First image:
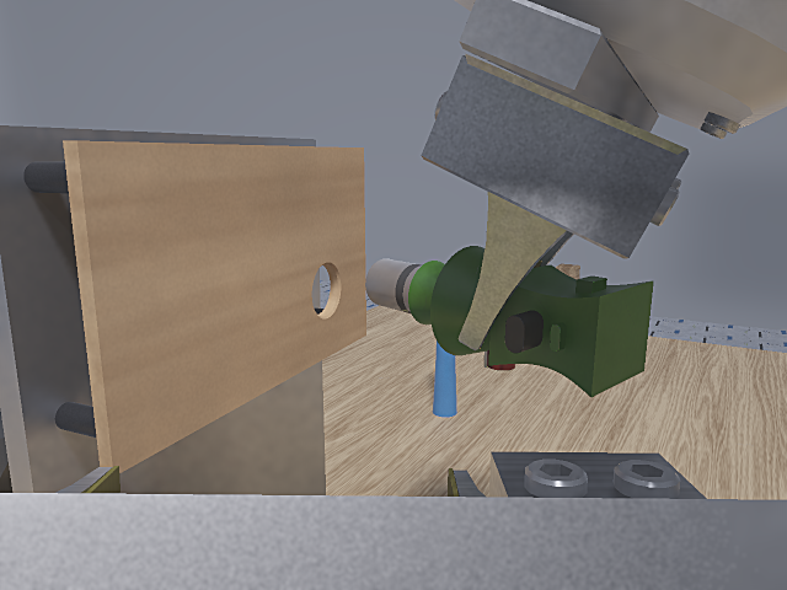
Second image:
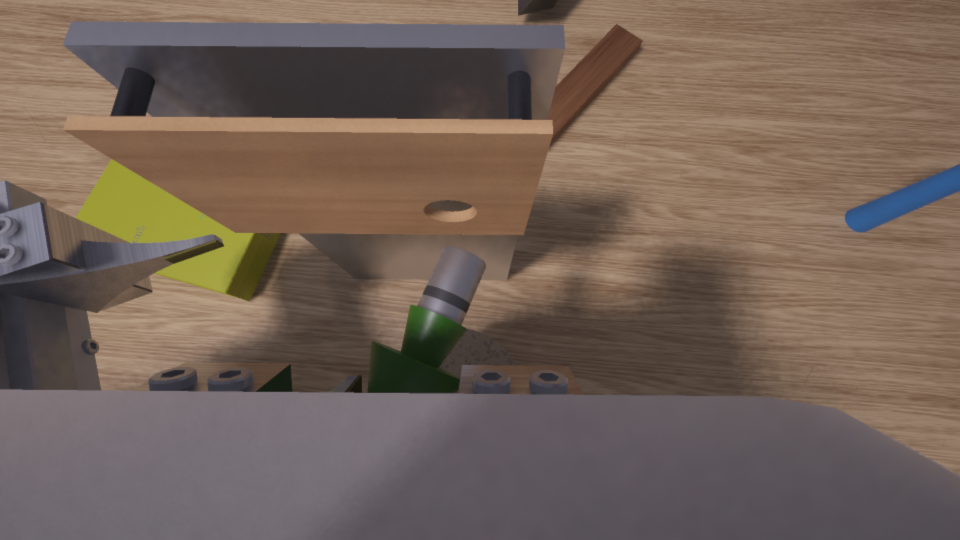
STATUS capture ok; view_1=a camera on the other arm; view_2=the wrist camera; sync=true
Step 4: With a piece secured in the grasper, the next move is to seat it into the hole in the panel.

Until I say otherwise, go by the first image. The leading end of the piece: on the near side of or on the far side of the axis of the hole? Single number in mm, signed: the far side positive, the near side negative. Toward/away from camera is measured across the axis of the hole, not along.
3.7
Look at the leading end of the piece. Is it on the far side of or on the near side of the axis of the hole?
Far side
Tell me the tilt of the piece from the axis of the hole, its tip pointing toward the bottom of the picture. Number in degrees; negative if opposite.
-6
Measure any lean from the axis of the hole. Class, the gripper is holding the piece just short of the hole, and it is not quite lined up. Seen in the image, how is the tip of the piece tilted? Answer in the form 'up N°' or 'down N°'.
up 6°
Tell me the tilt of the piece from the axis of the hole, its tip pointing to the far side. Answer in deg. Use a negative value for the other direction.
21
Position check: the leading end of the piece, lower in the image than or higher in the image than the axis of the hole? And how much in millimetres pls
Higher, 3.5 mm
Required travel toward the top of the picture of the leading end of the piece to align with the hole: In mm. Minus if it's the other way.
-3.5
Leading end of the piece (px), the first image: x=382, y=281
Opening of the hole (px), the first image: x=327, y=290
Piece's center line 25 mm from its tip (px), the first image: x=458, y=299
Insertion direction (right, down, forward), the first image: [-0.91, -0.09, 0.41]
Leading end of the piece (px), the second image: x=465, y=256
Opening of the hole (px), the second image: x=450, y=211
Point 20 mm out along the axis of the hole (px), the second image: x=447, y=283
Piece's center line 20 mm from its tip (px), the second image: x=433, y=329
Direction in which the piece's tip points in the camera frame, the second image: [0.38, -0.89, 0.24]
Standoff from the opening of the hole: 13.4 mm
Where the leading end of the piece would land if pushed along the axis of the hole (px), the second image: x=466, y=207
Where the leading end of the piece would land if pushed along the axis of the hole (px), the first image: x=335, y=277
